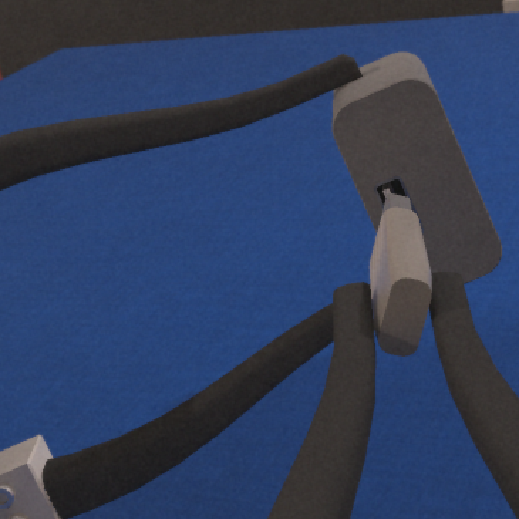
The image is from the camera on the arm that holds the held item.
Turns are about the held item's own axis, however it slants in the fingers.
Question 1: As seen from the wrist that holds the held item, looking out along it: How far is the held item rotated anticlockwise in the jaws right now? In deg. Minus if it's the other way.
-22
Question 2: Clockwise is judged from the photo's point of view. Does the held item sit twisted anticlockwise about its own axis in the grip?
no
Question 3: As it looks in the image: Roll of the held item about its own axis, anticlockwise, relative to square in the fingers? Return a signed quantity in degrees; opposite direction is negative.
-22
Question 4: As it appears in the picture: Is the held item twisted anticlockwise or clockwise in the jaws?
clockwise
